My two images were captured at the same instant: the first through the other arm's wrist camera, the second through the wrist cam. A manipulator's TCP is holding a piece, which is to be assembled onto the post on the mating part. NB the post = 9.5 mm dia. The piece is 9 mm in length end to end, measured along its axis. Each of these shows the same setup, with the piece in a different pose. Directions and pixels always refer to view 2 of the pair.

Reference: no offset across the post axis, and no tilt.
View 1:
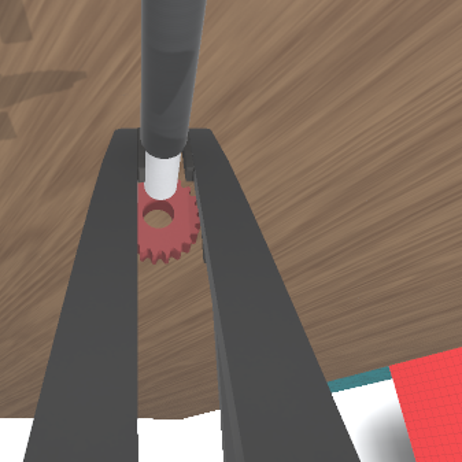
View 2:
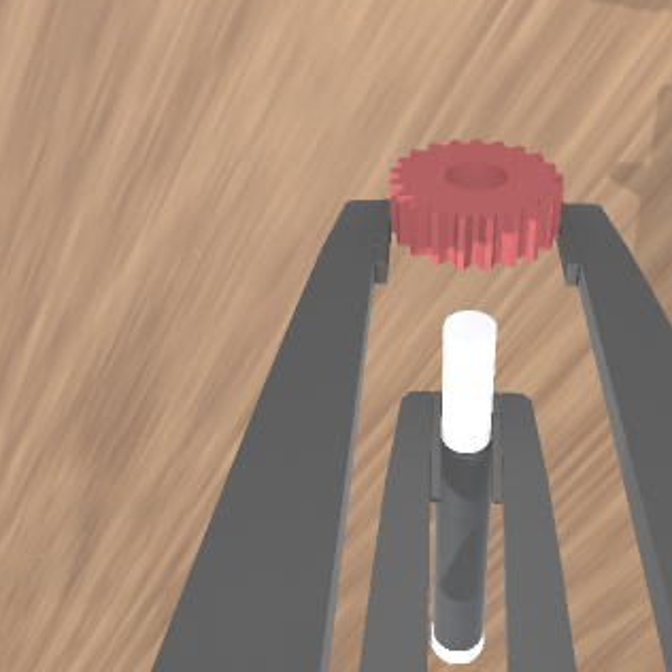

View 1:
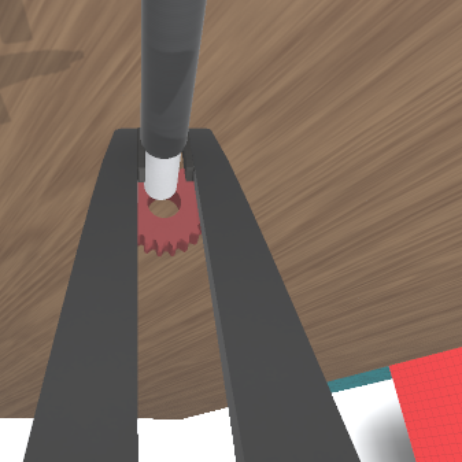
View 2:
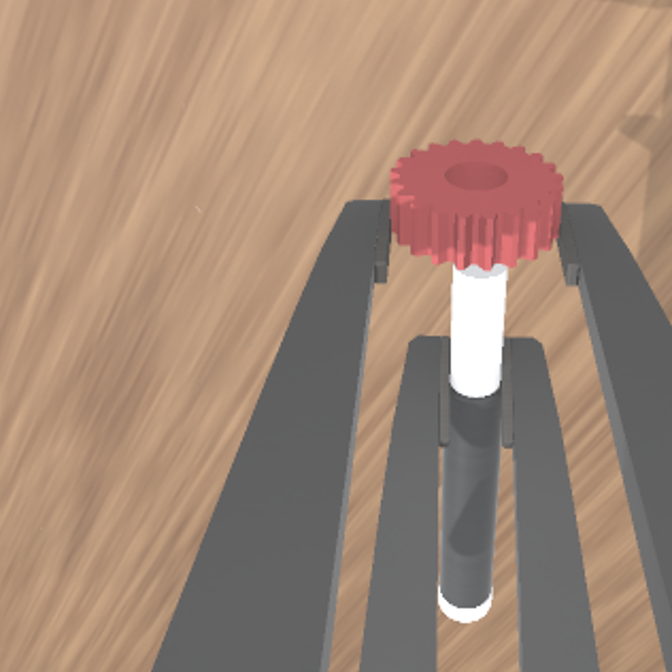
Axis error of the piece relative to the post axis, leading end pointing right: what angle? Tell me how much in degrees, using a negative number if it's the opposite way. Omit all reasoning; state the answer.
0

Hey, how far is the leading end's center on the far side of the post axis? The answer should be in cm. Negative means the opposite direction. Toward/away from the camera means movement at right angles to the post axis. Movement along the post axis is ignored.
-0.2

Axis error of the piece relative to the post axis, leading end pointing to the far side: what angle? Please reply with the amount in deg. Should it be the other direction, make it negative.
0

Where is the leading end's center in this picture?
x=474, y=224

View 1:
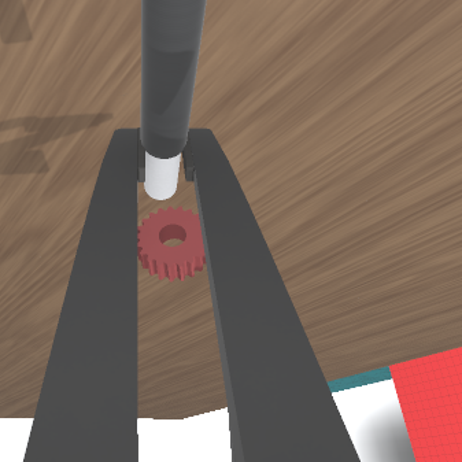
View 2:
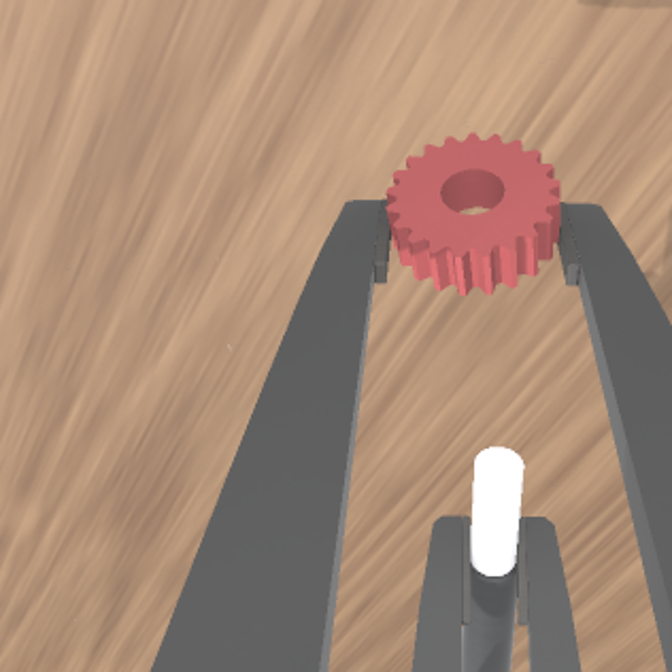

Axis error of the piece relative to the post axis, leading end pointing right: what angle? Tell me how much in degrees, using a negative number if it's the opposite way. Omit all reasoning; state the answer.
5

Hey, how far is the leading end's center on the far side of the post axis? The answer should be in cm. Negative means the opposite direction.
0.3

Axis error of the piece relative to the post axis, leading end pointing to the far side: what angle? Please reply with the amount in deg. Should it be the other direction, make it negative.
17

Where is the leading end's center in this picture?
x=476, y=229

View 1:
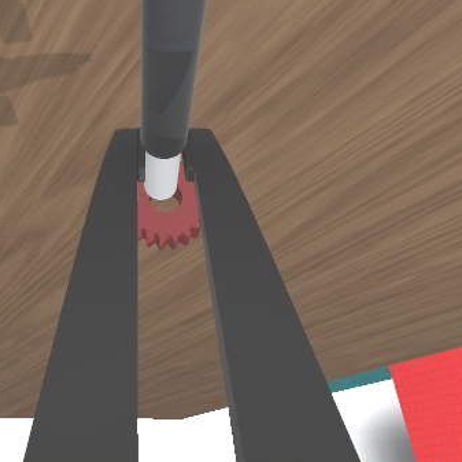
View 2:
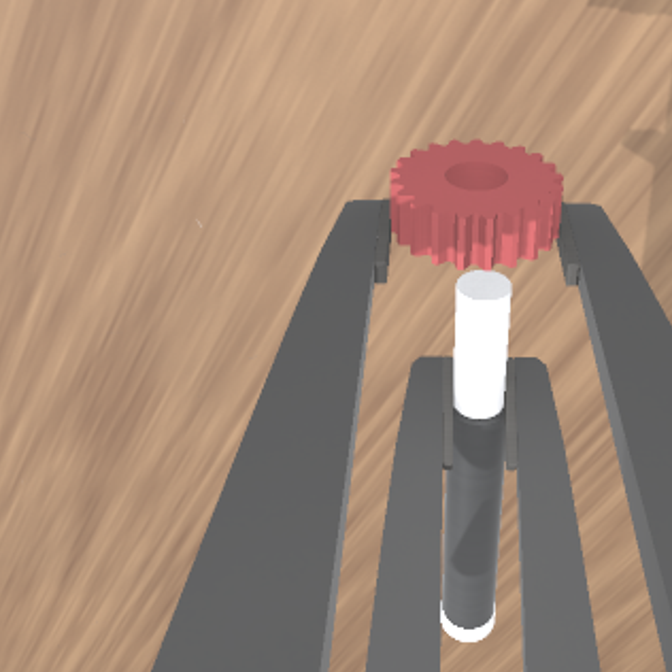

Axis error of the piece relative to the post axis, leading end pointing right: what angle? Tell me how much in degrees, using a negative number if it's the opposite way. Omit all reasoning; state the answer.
0

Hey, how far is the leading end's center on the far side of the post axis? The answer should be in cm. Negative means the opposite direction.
0.1

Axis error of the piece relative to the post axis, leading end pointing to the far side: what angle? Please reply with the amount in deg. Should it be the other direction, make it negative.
0

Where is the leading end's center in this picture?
x=474, y=224
